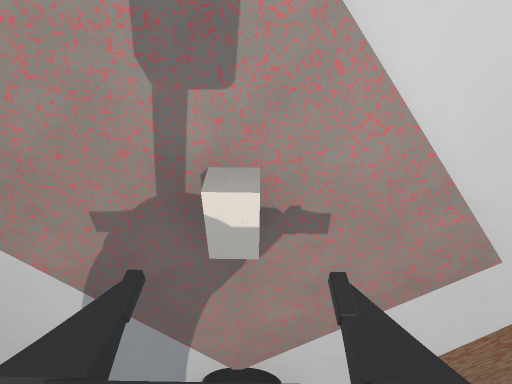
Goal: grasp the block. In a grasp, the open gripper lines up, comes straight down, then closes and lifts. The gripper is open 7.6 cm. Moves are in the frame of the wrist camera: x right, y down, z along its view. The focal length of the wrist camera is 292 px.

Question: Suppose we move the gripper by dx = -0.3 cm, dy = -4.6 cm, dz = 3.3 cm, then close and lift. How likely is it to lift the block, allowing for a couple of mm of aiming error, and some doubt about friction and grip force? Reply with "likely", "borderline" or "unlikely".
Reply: borderline
